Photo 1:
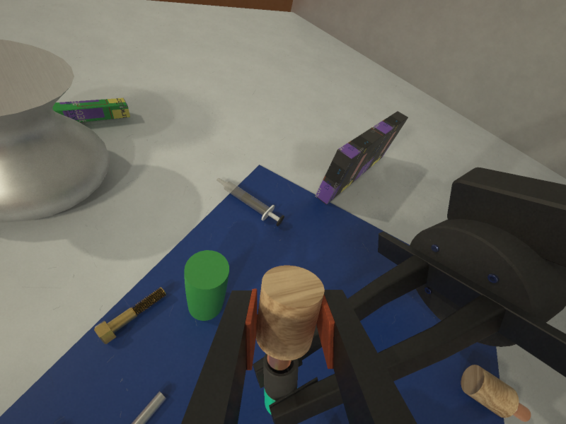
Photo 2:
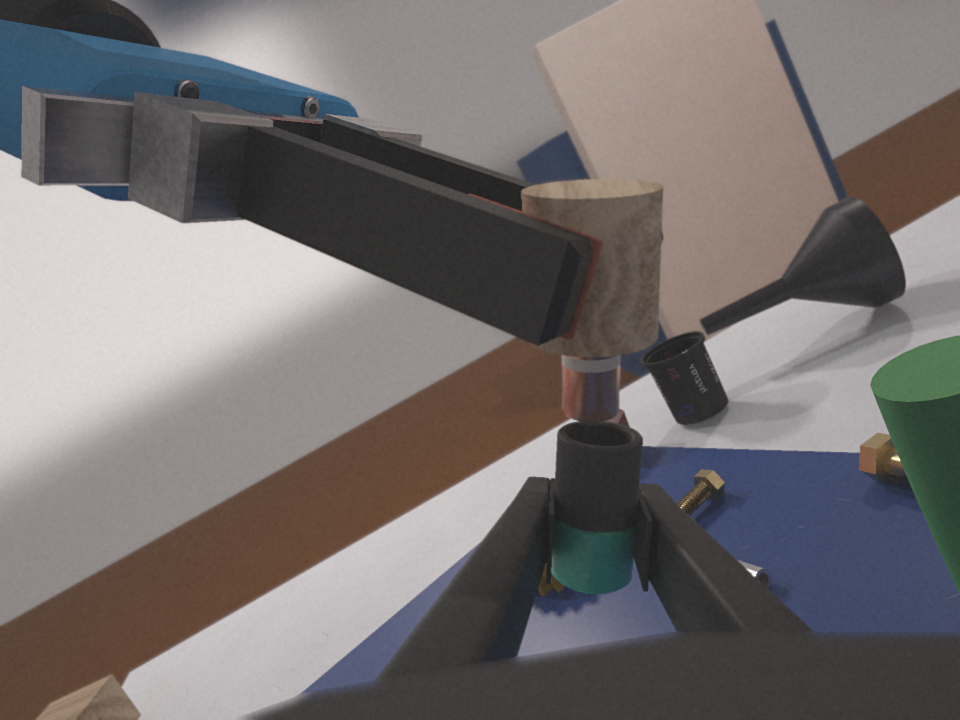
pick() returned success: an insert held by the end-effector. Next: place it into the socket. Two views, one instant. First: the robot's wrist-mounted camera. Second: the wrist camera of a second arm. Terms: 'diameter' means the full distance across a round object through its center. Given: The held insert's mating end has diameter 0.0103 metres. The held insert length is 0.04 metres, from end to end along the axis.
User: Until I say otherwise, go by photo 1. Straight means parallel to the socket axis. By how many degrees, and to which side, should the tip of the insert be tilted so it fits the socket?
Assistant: 7° to the right
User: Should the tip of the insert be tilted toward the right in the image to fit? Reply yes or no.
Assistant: yes
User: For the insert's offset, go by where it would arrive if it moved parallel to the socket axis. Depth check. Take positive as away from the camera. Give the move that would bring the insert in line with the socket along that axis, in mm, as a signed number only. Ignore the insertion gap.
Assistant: +2
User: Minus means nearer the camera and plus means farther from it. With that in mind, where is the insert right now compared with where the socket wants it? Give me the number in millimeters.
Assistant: -2 mm
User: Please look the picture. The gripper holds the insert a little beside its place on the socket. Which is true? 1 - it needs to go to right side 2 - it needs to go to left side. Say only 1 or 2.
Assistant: 1
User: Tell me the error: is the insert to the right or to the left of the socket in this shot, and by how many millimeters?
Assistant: To the left, 1 millimeter
